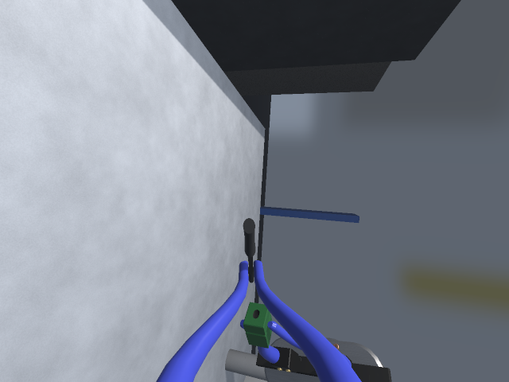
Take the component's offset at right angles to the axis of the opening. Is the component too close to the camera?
No.
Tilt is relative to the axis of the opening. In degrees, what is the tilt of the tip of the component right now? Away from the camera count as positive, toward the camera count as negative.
+3°
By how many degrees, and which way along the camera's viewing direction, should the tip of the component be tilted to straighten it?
3° toward the camera
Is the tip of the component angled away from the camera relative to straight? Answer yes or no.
yes
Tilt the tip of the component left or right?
Right
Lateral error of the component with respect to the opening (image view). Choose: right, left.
Right
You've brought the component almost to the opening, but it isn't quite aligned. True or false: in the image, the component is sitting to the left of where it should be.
False
